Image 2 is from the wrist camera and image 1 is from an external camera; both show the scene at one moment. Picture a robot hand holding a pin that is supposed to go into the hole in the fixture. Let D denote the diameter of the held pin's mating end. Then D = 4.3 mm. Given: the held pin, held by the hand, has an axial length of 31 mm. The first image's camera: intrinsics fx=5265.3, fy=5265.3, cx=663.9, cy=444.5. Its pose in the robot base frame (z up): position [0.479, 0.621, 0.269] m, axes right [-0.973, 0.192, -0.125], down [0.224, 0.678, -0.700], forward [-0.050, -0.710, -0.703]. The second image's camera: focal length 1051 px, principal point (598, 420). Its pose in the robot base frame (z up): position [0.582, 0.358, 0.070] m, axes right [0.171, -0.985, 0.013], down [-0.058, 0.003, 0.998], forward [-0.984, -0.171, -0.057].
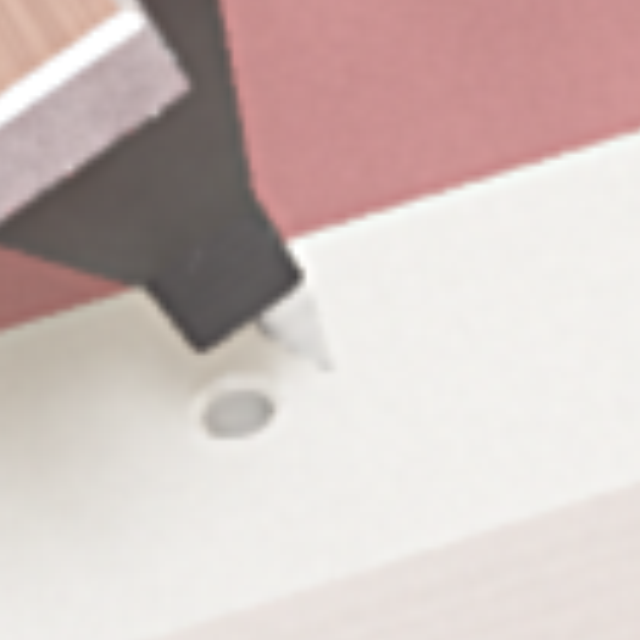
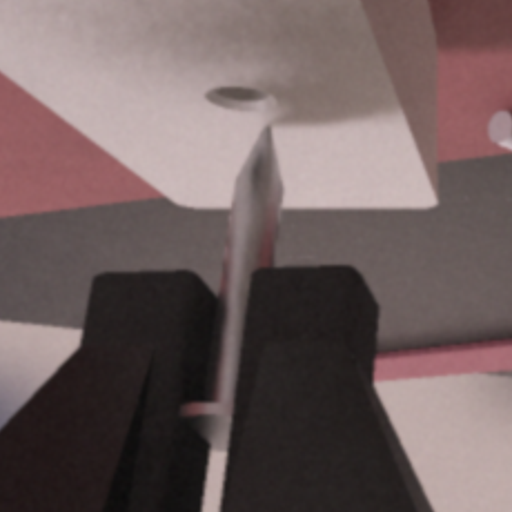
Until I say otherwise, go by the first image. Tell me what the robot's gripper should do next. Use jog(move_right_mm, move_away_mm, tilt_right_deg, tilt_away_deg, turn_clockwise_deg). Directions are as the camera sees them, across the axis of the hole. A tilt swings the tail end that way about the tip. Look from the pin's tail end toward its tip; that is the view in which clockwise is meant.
jog(-6.4, -1.2, 17, 3, 0)
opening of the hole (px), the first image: (236, 406)
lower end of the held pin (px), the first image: (329, 368)
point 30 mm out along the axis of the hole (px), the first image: (145, 56)
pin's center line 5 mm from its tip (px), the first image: (295, 323)
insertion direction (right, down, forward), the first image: [0.12, 0.70, 0.70]
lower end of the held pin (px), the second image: (267, 127)
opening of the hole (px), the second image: (241, 99)
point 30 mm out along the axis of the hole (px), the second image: (239, 441)
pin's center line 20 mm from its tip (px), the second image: (241, 318)
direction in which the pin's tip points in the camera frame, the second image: [0.00, -0.93, 0.36]
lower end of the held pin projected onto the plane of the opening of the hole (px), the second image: (267, 124)
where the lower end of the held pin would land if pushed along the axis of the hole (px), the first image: (330, 370)
